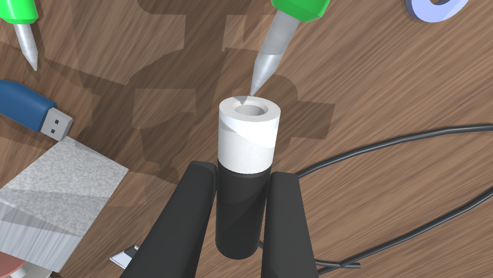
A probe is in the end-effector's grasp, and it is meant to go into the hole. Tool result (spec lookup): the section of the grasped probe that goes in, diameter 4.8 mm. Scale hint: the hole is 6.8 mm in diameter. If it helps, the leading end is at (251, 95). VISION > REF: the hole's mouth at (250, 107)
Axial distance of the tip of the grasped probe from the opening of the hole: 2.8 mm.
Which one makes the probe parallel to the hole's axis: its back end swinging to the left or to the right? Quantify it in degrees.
left, 19 deg
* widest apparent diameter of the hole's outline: 30 px
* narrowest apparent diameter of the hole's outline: 12 px
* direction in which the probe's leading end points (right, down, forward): [-0.40, 0.78, 0.49]
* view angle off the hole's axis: 66 deg
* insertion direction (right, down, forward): [-0.08, 0.85, 0.51]
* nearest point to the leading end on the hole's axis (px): (251, 96)
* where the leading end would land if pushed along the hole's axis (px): (250, 106)
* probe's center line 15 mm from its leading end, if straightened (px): (258, 23)
